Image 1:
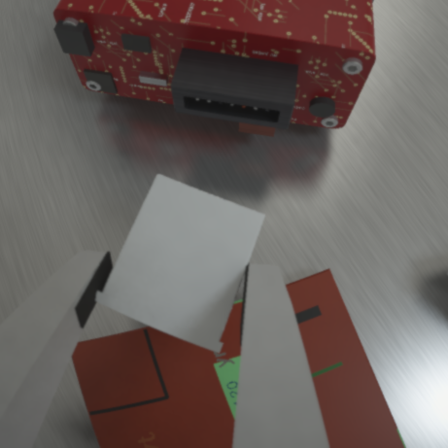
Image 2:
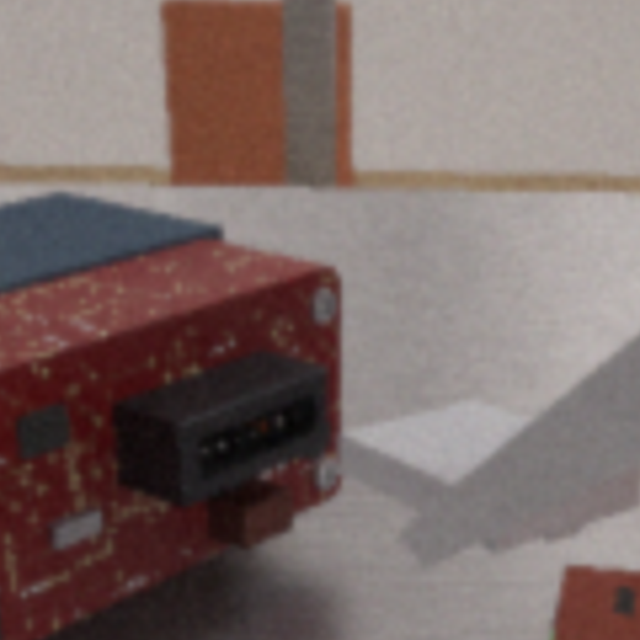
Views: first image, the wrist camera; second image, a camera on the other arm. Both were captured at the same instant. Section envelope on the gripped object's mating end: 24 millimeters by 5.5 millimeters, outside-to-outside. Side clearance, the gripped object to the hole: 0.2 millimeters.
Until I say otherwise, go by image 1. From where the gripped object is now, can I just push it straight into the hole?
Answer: No. Swing the gripped object's tail end 11° right, pivoting on its leading end. Twist it 2° counterclockwise, as seen from its tail end. Shift the gripped object 0.8 mm right and 6.3 mm away from the camera. Then slide it straight in.
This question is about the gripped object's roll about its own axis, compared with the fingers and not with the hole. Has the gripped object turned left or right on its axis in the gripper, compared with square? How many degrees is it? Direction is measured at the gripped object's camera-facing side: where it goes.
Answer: Right, 7°
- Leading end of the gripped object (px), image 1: (210,197)
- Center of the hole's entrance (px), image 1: (231,109)
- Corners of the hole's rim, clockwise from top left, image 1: (183,95), (280,110), (277,123), (184,108)
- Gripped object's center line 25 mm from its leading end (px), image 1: (164,308)
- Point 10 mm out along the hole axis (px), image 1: (224,144)
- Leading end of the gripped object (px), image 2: (409,435)
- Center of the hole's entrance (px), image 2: (259,435)
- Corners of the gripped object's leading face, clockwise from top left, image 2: (338,432), (477,398), (474,437), (337,473)
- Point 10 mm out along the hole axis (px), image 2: (315,452)
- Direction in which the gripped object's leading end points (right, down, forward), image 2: [-0.69, -0.38, 0.61]
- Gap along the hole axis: 26.1 mm
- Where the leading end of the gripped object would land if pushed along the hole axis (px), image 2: (257,392)
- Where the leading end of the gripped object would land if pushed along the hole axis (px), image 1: (230,95)
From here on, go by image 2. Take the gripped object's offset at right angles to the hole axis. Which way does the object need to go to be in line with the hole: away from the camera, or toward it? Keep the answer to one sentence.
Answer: It needs to go away from the camera.
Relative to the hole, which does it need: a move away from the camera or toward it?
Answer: away
